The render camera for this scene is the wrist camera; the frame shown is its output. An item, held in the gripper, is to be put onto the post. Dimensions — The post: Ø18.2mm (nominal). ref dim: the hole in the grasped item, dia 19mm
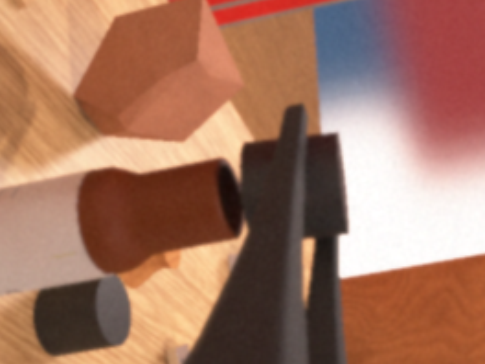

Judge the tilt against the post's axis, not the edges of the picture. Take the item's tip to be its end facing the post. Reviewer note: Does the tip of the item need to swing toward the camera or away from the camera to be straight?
The tip needs to swing 6.6° away from the camera.
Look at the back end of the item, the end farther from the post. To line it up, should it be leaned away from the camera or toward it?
Toward it
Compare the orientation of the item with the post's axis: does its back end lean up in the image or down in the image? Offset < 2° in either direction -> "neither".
Down
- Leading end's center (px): (249, 193)
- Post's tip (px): (230, 197)
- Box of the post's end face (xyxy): [215, 156, 245, 239]
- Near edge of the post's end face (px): (217, 200)
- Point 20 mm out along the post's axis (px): (319, 180)
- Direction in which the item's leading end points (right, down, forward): [-0.99, 0.11, 0.03]
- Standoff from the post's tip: 4.4 mm
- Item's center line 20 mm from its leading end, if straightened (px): (339, 176)
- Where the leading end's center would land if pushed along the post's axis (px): (230, 197)
